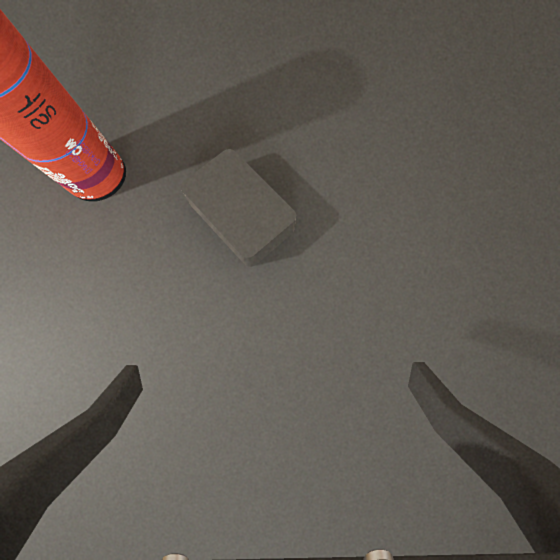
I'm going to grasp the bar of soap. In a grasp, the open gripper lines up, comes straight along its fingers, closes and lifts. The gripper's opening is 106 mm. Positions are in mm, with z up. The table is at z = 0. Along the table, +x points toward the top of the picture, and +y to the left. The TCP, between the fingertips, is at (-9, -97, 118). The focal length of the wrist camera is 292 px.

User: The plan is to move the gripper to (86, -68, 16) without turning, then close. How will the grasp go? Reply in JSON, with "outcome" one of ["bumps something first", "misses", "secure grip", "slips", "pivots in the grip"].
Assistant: {"outcome": "slips"}

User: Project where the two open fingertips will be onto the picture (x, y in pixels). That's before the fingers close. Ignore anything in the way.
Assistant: (173, 242) and (305, 241)

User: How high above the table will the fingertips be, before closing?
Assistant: 16 mm

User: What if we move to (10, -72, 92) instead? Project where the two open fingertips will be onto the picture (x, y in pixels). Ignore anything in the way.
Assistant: (116, 333) and (333, 331)

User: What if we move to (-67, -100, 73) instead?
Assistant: (173, 494) and (388, 491)
